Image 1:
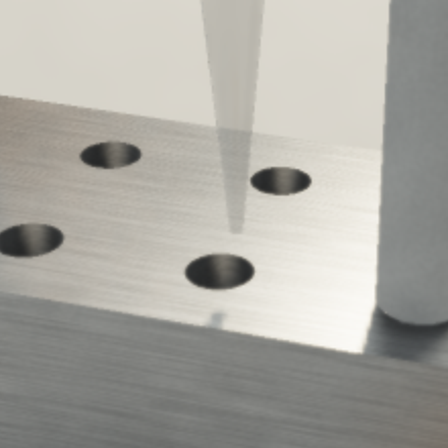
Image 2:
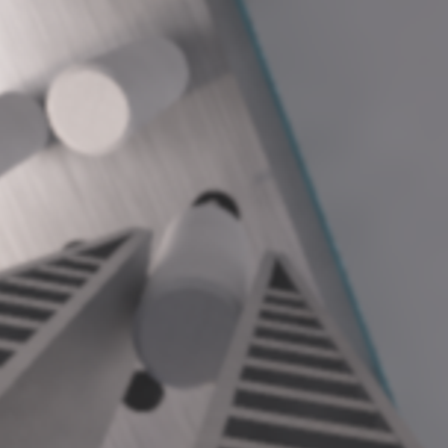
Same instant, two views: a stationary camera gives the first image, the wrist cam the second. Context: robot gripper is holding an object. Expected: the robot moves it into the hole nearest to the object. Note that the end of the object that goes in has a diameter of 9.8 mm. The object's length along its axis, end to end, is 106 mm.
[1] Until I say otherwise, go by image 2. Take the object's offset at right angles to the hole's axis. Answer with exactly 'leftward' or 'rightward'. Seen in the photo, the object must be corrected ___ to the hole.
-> leftward
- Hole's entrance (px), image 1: (219, 271)
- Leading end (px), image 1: (236, 230)
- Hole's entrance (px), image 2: (215, 214)
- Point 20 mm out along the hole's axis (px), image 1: (218, 150)
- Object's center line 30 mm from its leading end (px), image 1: (233, 46)
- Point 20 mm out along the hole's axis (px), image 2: (202, 237)
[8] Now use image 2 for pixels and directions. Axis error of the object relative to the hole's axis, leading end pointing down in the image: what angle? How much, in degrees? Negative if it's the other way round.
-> 4
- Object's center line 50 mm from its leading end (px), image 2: (205, 249)
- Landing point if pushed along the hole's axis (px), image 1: (236, 281)
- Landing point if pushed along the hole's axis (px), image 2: (217, 197)
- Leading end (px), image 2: (212, 205)
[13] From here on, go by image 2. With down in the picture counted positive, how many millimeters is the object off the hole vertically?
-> -3.7 mm
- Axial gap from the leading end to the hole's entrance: 8.6 mm
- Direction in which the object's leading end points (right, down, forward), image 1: [-0.07, 0.83, 0.55]
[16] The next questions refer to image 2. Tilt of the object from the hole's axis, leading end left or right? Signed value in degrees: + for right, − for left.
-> -6
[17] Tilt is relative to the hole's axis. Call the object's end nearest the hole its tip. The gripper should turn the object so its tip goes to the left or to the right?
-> So the tip goes to the right.
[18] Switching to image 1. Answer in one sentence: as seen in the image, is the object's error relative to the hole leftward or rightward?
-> Its error is rightward.
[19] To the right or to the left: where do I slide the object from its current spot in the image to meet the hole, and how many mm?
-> To the left, 2.4 mm
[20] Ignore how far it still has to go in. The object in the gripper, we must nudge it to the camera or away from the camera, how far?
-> Away from the camera, 2.9 mm.
